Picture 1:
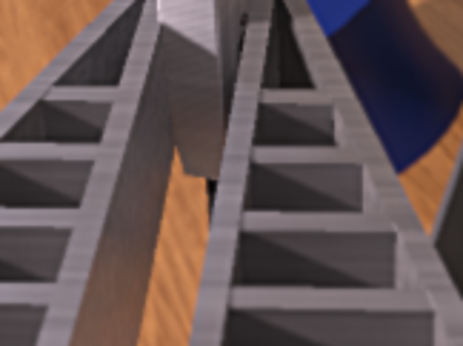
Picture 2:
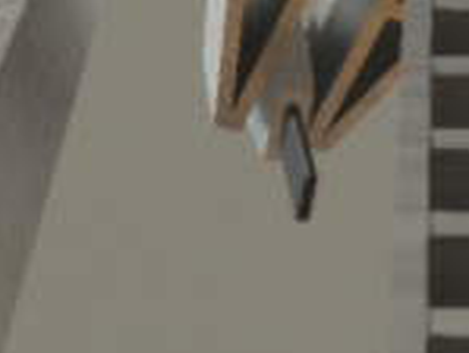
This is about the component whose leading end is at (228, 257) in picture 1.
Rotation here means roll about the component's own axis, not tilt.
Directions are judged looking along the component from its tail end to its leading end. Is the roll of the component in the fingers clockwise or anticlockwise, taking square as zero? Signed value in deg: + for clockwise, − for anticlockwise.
13
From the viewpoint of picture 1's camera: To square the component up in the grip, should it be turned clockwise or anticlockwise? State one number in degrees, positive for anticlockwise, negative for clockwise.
13
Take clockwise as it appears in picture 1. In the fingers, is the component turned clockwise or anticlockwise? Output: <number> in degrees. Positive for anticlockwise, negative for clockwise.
-13
